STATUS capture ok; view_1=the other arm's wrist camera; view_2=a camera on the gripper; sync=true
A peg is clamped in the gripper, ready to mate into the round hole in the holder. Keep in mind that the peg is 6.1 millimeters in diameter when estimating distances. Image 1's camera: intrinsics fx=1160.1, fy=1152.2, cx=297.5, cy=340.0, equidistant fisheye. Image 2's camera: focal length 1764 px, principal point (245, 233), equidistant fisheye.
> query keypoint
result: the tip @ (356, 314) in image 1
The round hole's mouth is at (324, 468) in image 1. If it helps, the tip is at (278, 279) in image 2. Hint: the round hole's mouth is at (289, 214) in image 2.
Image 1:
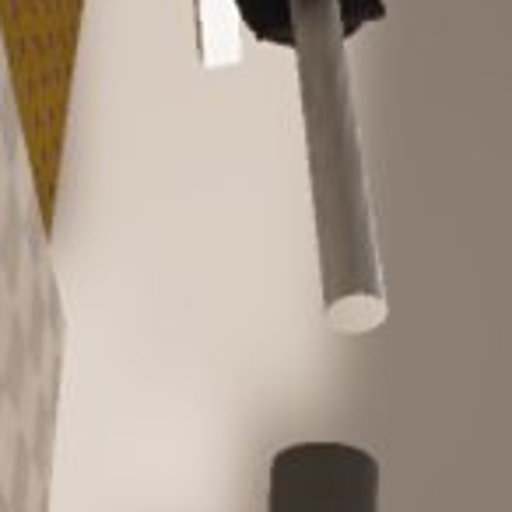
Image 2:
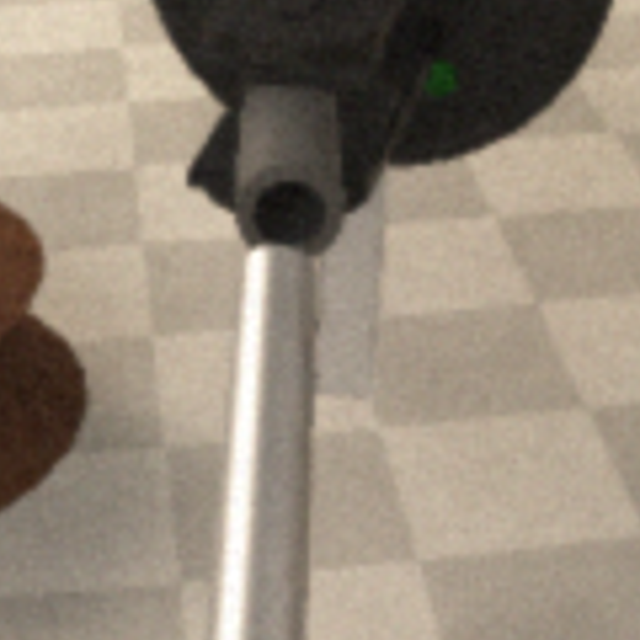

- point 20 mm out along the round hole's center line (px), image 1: (332, 290)
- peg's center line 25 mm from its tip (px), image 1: (332, 139)
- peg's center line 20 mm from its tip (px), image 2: (268, 439)
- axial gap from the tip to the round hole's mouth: 17.9 mm
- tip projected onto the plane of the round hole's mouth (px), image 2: (278, 188)
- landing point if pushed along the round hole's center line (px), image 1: (351, 474)

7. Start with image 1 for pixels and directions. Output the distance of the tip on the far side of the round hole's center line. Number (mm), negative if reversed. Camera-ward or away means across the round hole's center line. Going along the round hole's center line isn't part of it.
1.1

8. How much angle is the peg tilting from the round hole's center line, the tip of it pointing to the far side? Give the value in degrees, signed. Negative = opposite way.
-1.4

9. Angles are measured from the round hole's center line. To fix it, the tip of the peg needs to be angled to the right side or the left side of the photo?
It needs to be angled to the left side.

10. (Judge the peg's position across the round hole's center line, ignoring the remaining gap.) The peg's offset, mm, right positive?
2.4 mm

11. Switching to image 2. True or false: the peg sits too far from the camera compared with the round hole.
False
